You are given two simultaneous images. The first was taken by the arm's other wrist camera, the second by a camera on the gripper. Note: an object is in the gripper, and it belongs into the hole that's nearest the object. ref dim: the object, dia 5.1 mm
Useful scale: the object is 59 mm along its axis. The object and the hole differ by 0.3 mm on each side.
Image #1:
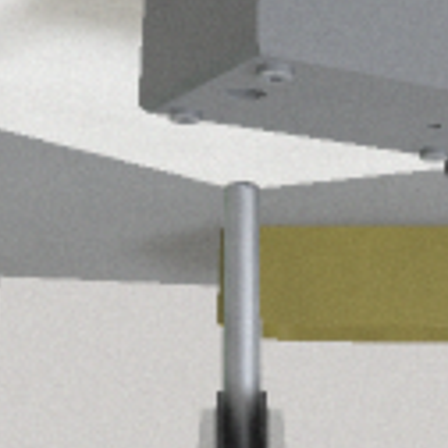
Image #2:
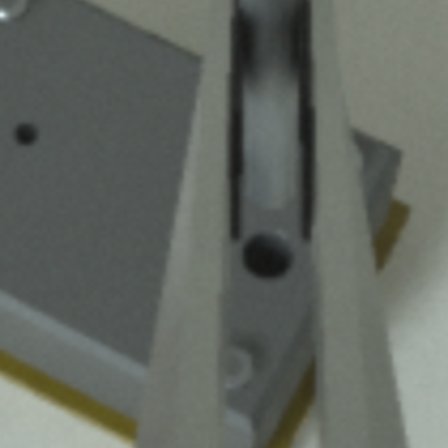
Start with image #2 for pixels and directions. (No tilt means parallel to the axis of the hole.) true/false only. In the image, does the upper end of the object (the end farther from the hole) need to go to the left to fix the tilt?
false
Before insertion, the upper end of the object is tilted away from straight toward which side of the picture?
Left
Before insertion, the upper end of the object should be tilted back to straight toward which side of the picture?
Right
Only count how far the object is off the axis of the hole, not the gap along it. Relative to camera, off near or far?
Far
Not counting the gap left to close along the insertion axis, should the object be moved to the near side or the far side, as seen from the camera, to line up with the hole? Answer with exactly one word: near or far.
near
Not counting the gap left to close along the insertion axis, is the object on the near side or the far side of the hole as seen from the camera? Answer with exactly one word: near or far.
far
